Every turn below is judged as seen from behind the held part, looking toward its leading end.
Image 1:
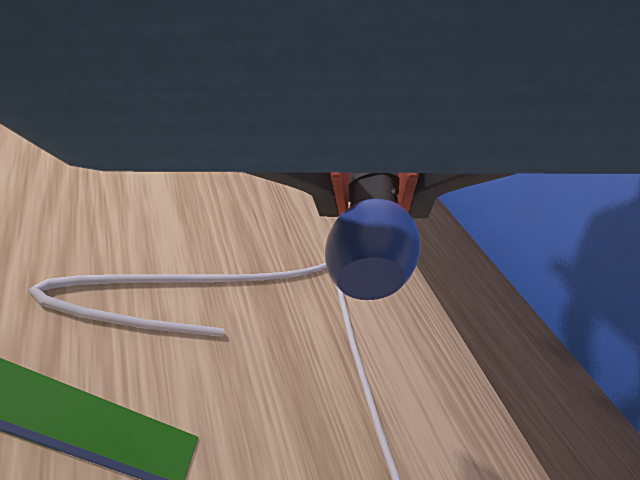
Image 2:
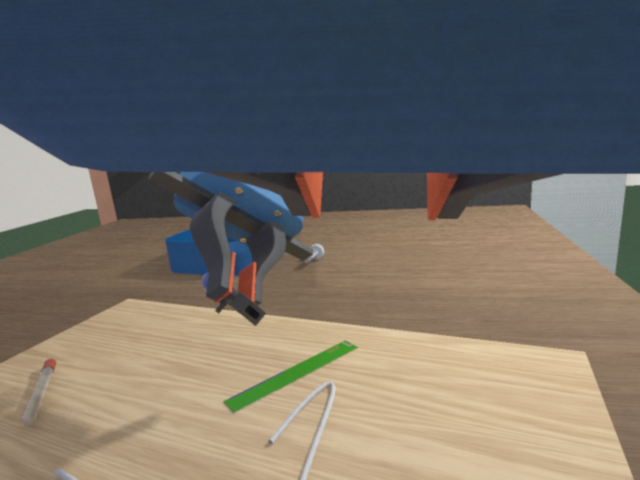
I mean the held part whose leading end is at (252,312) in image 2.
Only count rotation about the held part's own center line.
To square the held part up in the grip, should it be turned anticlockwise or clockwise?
clockwise
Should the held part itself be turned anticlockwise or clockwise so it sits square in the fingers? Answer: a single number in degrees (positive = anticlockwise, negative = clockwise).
-16
